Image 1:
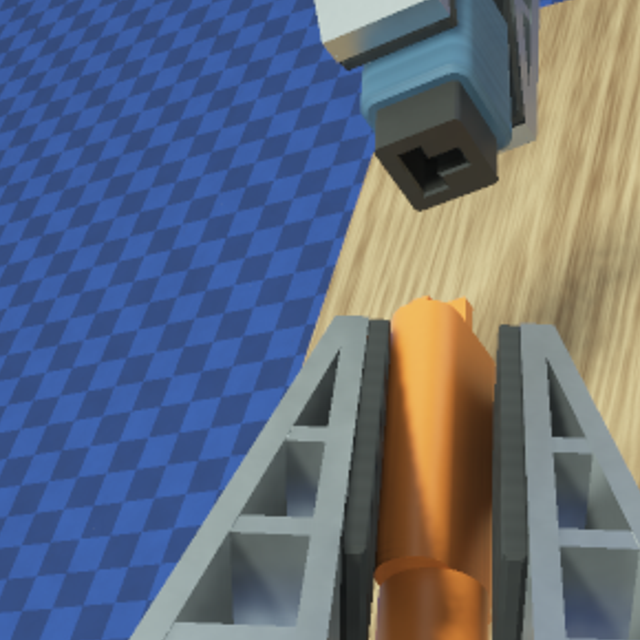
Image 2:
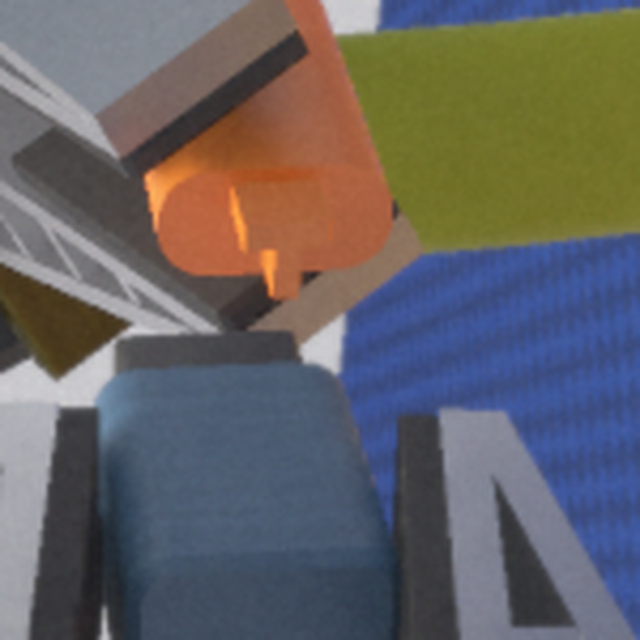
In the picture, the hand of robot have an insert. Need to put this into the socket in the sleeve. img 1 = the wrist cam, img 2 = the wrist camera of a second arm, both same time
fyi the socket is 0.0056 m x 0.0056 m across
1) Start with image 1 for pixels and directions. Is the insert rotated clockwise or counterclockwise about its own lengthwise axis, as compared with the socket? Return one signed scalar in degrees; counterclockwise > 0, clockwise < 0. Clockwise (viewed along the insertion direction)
-1

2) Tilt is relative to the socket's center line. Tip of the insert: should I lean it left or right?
Left.

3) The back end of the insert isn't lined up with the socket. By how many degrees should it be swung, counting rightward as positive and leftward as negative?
+2°

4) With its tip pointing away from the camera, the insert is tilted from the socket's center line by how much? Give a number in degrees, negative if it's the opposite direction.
-1

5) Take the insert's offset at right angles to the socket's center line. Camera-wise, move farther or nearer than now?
Nearer

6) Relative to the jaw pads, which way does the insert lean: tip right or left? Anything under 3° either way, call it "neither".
neither

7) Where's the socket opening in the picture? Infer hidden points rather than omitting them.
[436, 166]

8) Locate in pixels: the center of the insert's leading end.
[446, 307]

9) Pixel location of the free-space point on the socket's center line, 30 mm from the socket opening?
[436, 407]

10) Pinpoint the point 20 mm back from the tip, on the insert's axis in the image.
[438, 480]

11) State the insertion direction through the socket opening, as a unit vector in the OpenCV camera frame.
[-0.01, -0.78, 0.63]

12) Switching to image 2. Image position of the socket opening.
[204, 413]

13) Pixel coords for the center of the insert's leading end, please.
[287, 261]

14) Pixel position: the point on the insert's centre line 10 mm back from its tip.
[263, 177]

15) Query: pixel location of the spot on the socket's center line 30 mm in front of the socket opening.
[146, 167]

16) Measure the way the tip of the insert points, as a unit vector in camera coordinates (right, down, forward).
[0.14, 0.55, -0.83]

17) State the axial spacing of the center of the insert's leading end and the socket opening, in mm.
12.8

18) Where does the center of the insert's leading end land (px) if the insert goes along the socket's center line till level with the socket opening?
[321, 373]

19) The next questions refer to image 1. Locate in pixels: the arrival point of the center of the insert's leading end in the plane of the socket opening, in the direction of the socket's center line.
[446, 213]

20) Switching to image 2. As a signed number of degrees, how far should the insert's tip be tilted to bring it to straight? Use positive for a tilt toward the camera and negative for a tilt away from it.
+2°

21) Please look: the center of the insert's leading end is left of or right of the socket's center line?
right

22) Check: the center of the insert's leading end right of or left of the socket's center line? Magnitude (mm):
6.2 mm right
